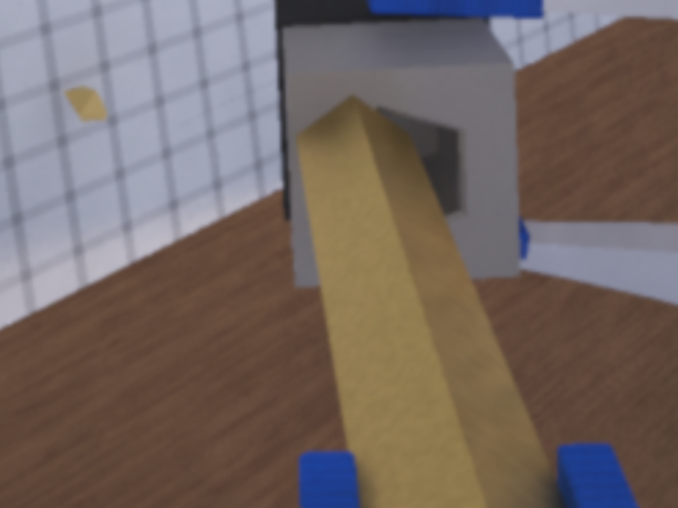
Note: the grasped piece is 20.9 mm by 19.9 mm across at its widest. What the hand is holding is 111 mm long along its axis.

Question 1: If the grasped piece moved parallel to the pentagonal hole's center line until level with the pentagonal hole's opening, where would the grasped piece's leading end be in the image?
[352, 150]

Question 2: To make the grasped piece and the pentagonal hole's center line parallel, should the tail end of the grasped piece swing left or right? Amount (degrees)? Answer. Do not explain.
Left, 2°

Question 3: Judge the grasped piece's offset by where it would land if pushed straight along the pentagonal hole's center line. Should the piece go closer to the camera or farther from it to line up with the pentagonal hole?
Farther

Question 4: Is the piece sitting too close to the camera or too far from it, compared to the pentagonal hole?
Too close

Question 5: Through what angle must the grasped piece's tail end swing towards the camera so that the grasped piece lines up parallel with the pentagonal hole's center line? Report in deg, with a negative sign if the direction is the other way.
1

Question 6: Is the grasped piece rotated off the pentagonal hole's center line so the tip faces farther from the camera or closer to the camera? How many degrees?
Closer, 1°

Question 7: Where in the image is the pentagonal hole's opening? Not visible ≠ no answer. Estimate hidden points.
[404, 175]

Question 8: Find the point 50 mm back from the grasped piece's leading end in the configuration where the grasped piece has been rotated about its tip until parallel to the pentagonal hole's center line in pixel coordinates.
[382, 298]

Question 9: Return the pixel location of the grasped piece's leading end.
[352, 152]

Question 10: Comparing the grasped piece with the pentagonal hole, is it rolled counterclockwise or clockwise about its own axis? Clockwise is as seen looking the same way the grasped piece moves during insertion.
Clockwise

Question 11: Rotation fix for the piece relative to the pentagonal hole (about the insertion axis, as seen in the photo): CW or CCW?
CCW

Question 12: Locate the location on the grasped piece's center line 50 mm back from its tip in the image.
[394, 301]

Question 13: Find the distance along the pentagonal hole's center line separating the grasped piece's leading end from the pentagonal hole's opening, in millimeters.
0.8 mm
